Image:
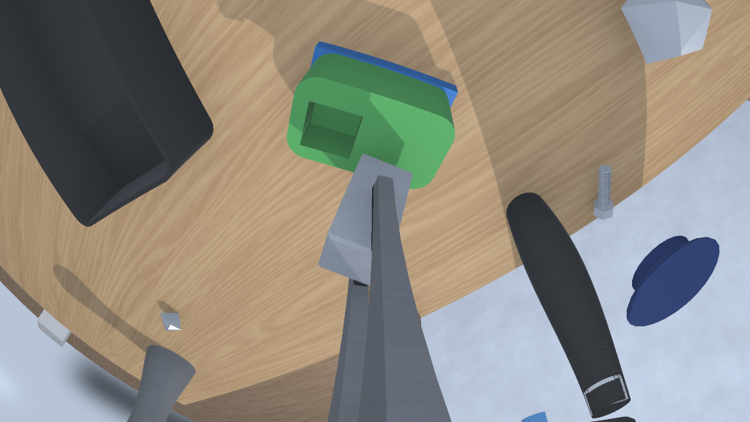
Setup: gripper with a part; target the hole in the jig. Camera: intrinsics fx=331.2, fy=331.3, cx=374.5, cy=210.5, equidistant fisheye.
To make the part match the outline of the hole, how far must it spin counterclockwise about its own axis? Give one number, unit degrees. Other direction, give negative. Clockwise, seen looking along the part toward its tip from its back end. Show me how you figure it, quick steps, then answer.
Across its tip, its midline runs from (359, 171) to (401, 187)
Matched to the hole, that would run from (359, 171) to (401, 187)
So it's rolled about 0°
=> 0
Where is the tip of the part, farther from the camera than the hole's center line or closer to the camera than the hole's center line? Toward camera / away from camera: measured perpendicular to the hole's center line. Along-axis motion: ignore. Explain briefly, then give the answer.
Tip at (380, 179), hole at (329, 131)
Gap along the axis ≈ 6.3 mm
Pushed straight in, it lands at (381, 169)
Its miss has a component of 25.8 px farther from the camera
Scale that way ≈ 2.01 px/mm
Offset = 25.8 / 2.01 = 12.8 mm
=> Farther
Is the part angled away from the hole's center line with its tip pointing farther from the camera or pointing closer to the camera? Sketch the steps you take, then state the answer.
Tip at (380, 179)
30 mm back along its center line: (360, 236)
If it were straight, that would be at (373, 236)
The difference has a component of 3.6 px farther from the camera
At about 1.91 px/mm, that's 3.6 / 1.91 = 1.9 mm
Its back end leans asin(1.9 / 30) = 4° that way, so its tip points closer to the camera
=> Closer
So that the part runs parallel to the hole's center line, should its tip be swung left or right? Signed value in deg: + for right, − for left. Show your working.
Tip at (380, 179)
30 mm back along its center line: (360, 236)
If it were straight, that would be at (373, 236)
The difference has a component of 11.8 px left
At about 2.93 px/mm, that's 11.8 / 2.93 = 4.0 mm
Its back end leans asin(4.0 / 30) = 8° that way, so its tip points right
=> -8
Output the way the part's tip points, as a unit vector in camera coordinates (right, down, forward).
[0.24, -0.71, 0.66]
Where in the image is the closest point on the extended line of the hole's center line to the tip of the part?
(326, 139)
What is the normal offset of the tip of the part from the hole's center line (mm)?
27.2 mm
